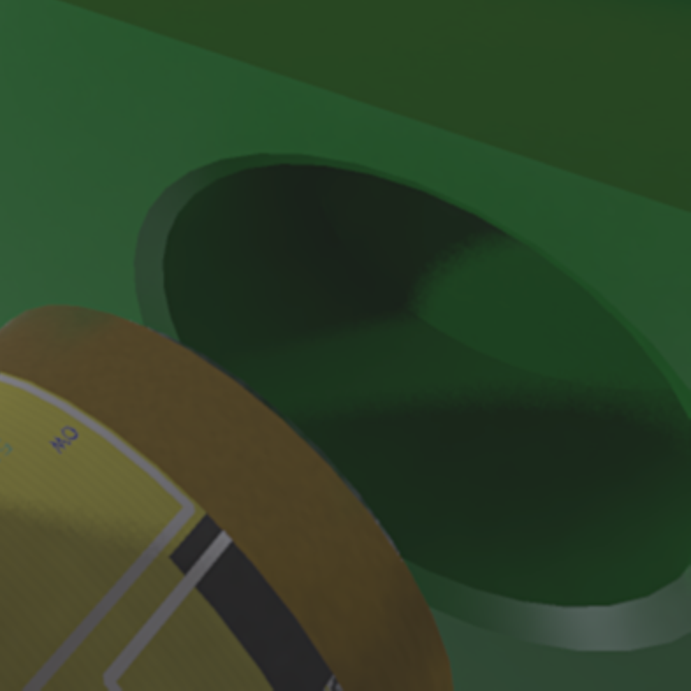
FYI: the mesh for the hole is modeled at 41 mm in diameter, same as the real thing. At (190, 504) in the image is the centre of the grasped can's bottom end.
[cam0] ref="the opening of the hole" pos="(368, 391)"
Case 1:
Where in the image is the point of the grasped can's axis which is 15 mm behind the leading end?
(69, 641)
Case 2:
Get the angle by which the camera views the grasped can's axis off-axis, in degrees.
58.9 deg
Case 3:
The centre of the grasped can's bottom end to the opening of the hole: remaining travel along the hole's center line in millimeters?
19.2 mm
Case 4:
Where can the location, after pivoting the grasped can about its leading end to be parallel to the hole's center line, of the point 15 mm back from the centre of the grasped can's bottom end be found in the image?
(69, 641)
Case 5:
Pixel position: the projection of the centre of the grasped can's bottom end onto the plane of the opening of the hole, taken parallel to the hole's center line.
(312, 364)
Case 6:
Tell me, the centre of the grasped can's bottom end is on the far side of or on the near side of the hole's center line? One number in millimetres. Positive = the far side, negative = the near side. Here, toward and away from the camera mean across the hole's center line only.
1.8
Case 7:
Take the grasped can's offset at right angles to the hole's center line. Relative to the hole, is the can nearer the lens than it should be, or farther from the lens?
Farther
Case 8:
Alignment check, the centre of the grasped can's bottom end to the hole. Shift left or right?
Right
